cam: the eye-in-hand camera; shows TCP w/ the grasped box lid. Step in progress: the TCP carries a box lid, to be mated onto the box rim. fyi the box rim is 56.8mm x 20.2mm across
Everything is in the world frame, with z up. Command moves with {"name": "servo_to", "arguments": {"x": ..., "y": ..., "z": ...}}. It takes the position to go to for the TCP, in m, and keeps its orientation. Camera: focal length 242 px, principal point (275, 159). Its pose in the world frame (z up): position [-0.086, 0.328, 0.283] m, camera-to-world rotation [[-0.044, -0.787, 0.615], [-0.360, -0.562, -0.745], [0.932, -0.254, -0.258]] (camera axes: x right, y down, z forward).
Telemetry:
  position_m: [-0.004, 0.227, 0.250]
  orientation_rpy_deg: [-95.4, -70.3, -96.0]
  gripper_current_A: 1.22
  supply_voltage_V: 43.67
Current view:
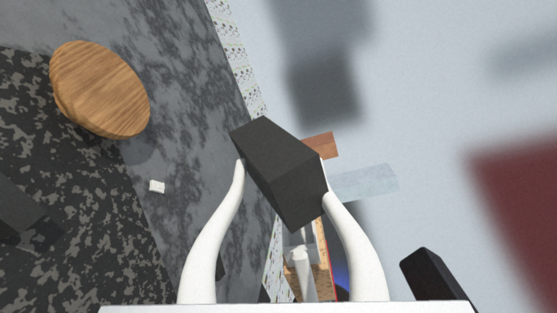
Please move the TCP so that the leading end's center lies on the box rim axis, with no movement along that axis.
{"name": "servo_to", "arguments": {"x": 0.001, "y": 0.226, "z": 0.252}}
